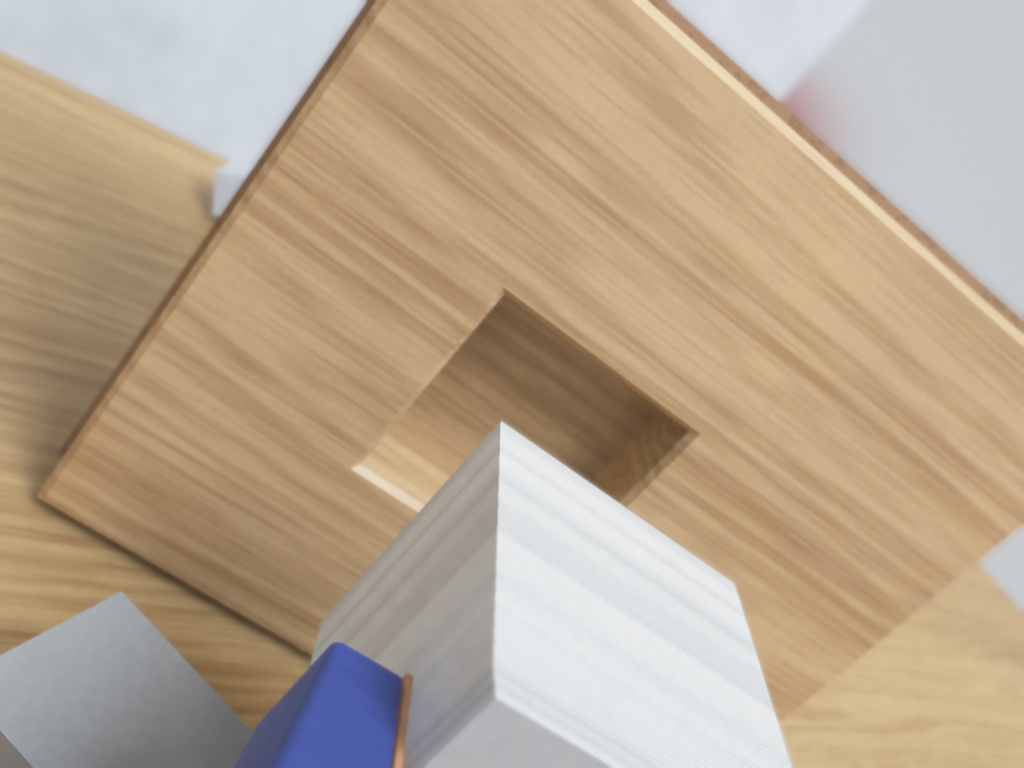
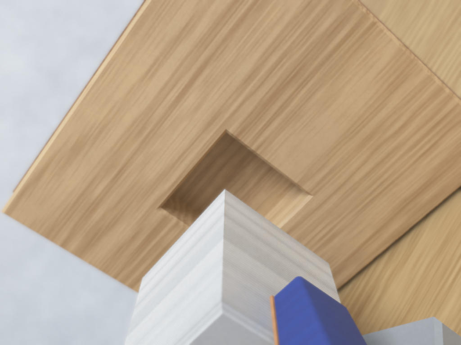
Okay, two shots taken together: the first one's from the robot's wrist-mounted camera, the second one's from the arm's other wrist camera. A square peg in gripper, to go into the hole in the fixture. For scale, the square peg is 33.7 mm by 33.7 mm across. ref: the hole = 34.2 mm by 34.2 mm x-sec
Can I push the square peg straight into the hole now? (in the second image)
Yes. It's lined up and straight, so slide it straight in.
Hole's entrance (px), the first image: [523, 451]
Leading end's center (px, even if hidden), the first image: [525, 595]
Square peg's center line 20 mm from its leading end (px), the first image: [527, 724]
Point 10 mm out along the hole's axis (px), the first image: [524, 487]
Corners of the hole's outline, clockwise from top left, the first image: [504, 296], [690, 434], [540, 584], [360, 467]
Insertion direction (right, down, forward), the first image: [0.00, -0.45, 0.89]
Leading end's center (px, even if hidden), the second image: [234, 267]
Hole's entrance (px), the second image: [234, 202]
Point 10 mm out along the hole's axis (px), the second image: [234, 219]
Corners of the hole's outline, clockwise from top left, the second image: [226, 133], [309, 196], [240, 262], [160, 209]
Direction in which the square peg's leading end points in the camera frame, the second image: [0.00, -0.45, 0.89]
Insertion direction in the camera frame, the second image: [0.00, -0.45, 0.89]
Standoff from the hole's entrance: 33.3 mm
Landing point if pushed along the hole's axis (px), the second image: [234, 203]
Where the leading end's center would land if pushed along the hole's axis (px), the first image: [523, 451]
